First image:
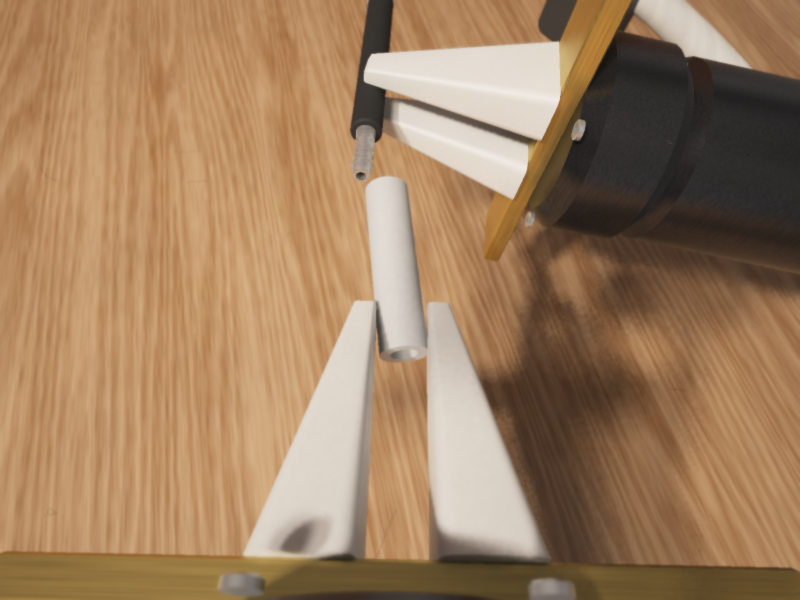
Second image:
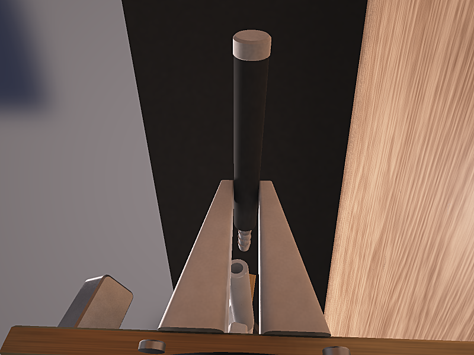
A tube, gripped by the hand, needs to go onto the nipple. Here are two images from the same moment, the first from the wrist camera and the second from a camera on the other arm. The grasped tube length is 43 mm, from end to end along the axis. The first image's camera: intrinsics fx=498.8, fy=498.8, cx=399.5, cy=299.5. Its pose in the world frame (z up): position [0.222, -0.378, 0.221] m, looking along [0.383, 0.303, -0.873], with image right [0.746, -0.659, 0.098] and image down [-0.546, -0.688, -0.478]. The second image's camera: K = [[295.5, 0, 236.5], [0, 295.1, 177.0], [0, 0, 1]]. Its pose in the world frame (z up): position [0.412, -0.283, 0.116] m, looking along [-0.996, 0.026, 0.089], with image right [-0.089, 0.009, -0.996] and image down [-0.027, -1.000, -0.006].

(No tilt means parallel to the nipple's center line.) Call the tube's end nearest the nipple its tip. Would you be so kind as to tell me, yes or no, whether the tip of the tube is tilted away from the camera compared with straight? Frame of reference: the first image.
No
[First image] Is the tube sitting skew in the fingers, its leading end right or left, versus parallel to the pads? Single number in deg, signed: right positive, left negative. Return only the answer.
-7
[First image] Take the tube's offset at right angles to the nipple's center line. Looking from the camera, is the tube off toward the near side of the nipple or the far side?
Near side
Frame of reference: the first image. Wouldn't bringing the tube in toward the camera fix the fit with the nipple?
No
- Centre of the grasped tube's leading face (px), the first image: (386, 189)
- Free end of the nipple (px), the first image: (361, 176)
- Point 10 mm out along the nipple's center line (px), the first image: (357, 205)
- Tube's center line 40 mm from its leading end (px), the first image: (402, 341)
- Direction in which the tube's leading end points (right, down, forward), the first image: [-0.10, -0.90, 0.42]
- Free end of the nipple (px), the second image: (244, 247)
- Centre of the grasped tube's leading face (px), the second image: (236, 268)
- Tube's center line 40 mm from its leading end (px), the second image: (243, 319)
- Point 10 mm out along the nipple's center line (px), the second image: (243, 259)
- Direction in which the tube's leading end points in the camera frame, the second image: [-0.09, -0.83, -0.55]
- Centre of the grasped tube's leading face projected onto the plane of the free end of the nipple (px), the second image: (236, 259)
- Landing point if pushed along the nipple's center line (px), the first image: (387, 170)
